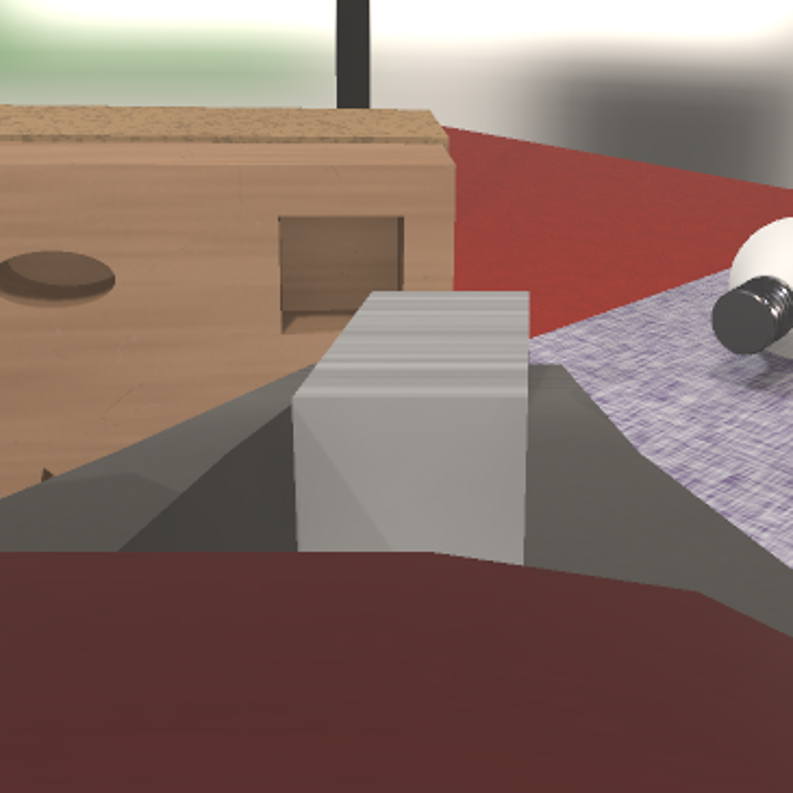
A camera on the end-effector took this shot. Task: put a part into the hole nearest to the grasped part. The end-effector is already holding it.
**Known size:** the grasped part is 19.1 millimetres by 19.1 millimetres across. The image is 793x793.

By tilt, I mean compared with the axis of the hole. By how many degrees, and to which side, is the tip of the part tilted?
9.2° to the right
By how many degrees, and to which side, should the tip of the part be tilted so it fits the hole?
9.2° to the left
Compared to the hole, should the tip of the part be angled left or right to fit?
Left.
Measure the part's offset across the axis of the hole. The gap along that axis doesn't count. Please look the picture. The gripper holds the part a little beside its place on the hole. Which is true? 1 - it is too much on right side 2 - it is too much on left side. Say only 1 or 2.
1
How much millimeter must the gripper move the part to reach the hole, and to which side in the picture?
11.9 mm to the left
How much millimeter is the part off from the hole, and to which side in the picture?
11.9 mm to the right
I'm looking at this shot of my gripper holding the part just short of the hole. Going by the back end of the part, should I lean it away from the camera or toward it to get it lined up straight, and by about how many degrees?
Away from the camera, 9.0°
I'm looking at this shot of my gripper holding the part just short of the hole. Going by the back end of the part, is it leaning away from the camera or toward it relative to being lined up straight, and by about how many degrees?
Toward the camera, 9.0°
